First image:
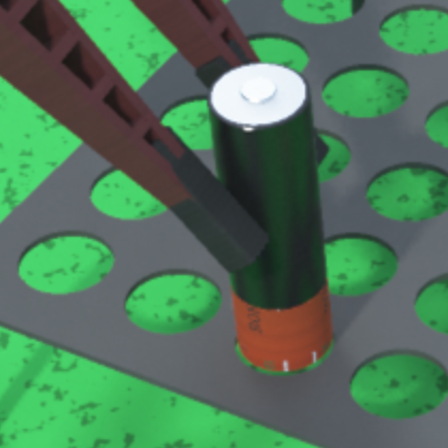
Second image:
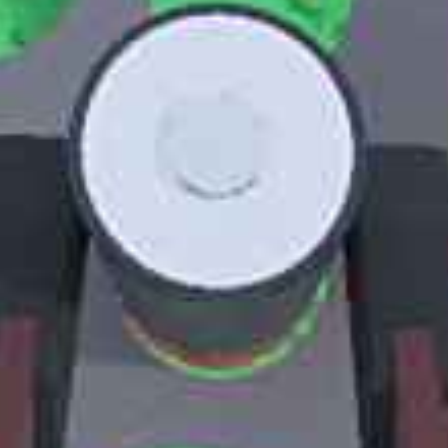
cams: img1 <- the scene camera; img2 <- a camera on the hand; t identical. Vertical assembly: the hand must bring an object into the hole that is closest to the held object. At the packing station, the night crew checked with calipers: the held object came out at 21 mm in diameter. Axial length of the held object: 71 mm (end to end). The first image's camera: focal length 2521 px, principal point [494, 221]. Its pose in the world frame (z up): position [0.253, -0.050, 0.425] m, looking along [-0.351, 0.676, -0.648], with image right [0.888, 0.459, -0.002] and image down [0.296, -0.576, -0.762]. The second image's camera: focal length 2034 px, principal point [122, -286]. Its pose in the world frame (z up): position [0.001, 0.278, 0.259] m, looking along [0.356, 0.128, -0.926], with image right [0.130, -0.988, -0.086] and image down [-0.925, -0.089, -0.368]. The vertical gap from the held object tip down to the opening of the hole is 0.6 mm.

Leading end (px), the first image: [285, 338]
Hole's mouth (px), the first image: [284, 341]
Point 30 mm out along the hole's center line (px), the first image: [276, 238]
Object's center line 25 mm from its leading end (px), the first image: [276, 255]
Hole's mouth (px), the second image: [219, 264]
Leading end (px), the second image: [215, 263]
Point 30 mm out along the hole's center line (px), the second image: [204, 224]
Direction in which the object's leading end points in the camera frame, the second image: [0.04, 0.37, 0.93]
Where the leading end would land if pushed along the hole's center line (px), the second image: [215, 264]
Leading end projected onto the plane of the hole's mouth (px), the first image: [285, 340]
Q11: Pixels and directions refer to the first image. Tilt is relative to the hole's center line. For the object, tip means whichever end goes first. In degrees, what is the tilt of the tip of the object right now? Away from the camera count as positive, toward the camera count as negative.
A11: +2.2°
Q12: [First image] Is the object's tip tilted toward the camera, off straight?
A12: No.
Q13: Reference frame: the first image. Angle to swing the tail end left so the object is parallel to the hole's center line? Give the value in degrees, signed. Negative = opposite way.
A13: -1.4
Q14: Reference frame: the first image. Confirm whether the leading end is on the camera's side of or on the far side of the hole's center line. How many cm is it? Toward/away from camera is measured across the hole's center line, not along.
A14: 0.03 cm to the far side
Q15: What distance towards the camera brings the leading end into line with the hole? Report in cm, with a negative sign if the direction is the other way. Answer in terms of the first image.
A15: 0.03
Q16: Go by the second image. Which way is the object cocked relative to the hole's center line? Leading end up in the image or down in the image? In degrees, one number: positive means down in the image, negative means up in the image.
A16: -0.2
